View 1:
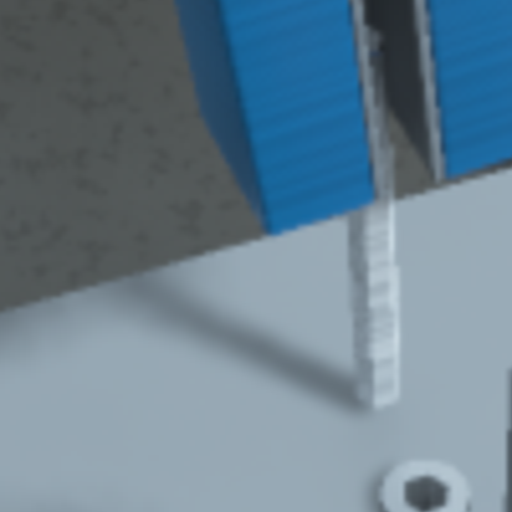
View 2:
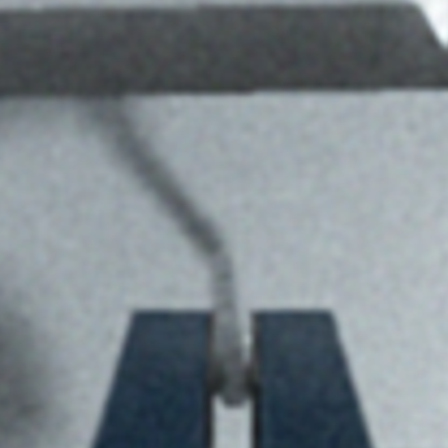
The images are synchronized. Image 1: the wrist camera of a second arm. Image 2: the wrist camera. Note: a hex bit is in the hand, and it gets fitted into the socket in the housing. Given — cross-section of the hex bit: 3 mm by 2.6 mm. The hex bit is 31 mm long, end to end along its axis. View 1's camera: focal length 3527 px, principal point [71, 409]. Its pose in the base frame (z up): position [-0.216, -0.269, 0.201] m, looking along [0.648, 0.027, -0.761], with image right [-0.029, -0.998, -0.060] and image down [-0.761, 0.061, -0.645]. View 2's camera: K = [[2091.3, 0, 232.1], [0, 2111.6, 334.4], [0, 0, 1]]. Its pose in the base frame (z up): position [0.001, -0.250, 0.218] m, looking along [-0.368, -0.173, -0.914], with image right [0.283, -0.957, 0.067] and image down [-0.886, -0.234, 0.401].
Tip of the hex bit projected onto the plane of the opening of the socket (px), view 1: [378, 394]
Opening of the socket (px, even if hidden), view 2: [220, 346]

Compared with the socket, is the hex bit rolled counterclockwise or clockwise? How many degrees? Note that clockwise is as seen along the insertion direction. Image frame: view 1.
Hard to tell from this view: somewhere between 18.0° clockwise and 15.0° counterclockwise. A closer look or another angle would help.

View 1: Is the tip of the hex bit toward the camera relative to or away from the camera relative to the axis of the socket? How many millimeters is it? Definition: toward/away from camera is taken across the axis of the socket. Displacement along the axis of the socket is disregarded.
Away, 8.2 mm

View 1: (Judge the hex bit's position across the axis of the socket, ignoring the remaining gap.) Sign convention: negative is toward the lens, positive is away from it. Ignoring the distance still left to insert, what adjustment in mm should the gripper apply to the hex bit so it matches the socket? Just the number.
-8.2

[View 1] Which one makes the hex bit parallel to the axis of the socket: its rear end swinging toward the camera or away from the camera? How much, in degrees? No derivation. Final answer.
Toward, 0.5°
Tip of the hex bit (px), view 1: [378, 392]
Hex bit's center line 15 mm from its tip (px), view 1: [370, 232]
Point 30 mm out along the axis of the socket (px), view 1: [434, 161]
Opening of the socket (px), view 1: [425, 493]
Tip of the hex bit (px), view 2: [223, 265]
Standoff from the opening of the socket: 0.2 mm
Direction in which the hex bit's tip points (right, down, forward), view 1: [0.10, 0.65, 0.75]
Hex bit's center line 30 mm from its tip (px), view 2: [233, 390]
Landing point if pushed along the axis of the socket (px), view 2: [222, 264]

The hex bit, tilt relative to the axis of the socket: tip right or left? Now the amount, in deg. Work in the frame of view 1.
Right, 2.2°

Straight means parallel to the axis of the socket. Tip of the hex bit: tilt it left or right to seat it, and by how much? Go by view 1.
Left by 2.2°
